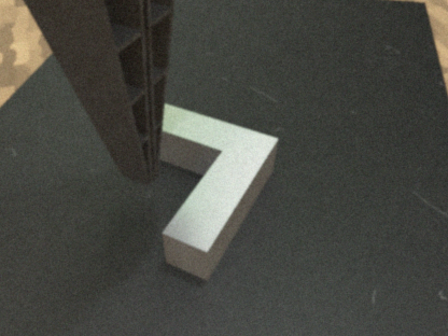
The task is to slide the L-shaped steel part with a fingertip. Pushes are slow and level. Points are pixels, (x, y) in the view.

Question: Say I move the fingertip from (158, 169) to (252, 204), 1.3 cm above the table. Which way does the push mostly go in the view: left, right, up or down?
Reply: right

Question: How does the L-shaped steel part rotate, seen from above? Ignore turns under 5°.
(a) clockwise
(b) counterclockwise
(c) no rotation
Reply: b
